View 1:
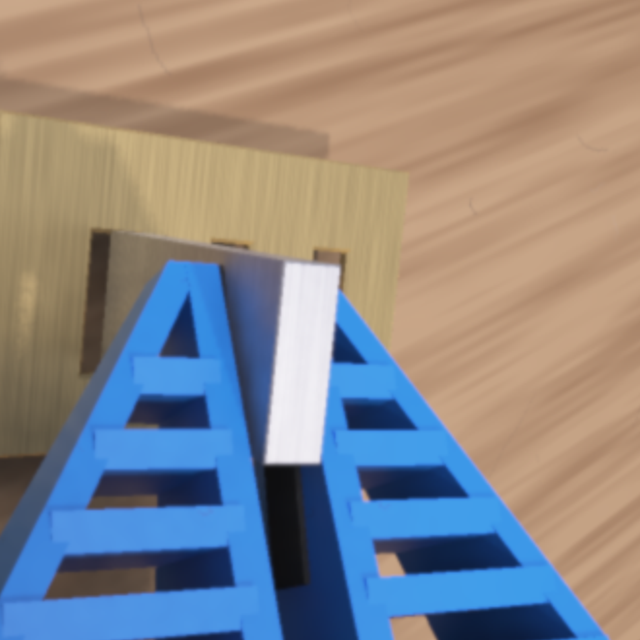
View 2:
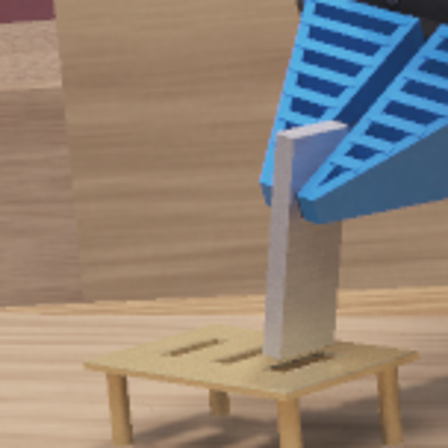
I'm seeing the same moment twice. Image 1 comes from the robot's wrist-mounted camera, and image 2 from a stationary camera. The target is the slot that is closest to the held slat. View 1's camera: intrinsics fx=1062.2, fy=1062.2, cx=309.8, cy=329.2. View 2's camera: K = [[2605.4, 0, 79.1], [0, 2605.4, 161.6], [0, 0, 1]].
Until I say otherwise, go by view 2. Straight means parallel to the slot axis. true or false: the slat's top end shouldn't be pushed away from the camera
false
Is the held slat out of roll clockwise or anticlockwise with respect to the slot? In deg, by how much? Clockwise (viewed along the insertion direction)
0°
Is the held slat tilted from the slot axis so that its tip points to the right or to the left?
left
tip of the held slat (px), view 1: [126, 299]
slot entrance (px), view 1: [111, 304]
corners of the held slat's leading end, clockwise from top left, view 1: [111, 230], [152, 233], [141, 367], [99, 366]
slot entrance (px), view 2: [304, 361]
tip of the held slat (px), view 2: [298, 349]
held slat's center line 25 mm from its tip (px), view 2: [305, 247]
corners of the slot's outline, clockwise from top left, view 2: [265, 368], [322, 351], [343, 354], [285, 371]
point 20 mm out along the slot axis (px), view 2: [296, 277]
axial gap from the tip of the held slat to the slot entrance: 3 mm
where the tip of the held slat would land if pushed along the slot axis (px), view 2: [299, 362]
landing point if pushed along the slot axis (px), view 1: [115, 297]
